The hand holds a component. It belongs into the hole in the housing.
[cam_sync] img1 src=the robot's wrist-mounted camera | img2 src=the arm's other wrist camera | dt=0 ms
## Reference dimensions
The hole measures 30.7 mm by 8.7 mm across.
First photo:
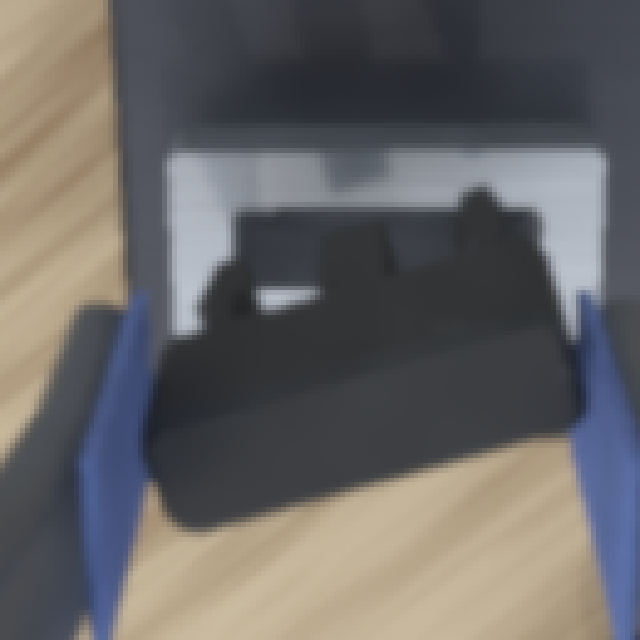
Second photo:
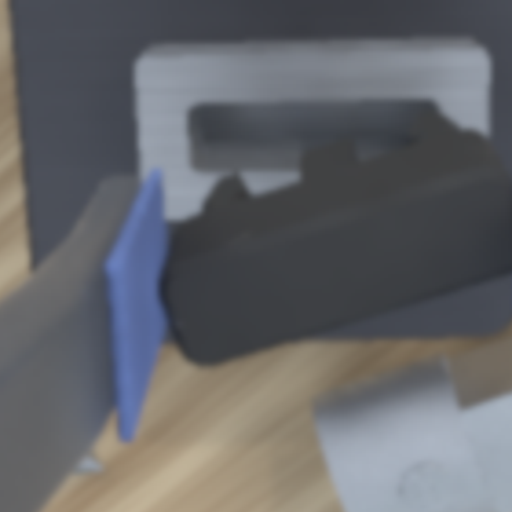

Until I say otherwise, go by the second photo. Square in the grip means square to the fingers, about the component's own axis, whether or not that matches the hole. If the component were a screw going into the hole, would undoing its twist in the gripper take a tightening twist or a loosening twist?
It would take a tightening twist of 17 degrees.
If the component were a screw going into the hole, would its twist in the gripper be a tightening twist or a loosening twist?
It would be a loosening twist of 17 degrees.
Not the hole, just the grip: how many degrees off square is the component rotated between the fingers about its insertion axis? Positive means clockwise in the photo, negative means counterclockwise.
-17°
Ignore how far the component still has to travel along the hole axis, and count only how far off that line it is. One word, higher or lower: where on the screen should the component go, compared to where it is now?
higher
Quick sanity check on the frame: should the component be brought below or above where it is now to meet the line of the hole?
Above
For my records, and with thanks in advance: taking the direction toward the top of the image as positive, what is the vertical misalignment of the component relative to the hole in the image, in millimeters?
-2.4 mm
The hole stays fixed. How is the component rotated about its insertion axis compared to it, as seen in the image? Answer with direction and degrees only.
counterclockwise 17 degrees
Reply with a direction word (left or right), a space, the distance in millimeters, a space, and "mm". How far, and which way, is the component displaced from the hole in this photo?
right 2.4 mm
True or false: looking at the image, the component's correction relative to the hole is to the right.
False
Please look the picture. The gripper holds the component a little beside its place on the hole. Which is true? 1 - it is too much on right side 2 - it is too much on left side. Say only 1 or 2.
1
